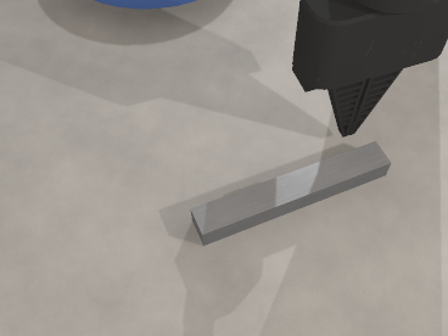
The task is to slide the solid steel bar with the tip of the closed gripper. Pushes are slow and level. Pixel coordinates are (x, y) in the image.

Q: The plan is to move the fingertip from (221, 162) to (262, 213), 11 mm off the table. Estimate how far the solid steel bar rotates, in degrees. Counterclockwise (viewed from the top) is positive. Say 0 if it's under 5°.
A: 17
